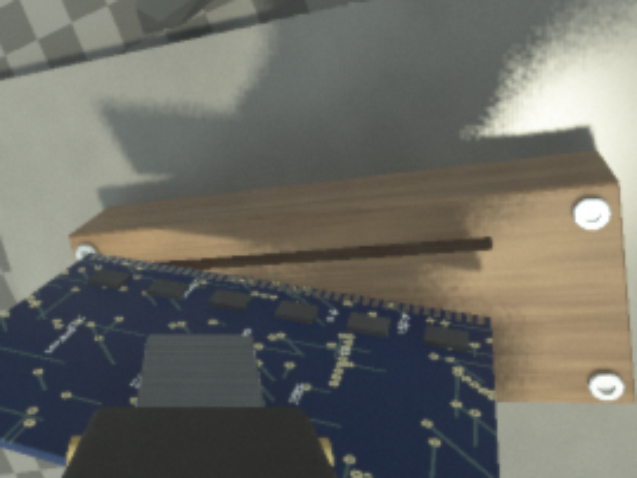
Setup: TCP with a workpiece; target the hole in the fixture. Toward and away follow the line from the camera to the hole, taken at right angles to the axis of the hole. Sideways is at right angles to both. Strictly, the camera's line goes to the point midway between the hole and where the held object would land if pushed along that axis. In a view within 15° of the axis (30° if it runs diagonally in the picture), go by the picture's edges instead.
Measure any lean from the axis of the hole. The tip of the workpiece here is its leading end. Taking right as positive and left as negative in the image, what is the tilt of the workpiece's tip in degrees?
2°
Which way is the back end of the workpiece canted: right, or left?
It's canted left.
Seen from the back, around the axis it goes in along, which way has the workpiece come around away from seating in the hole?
Clockwise
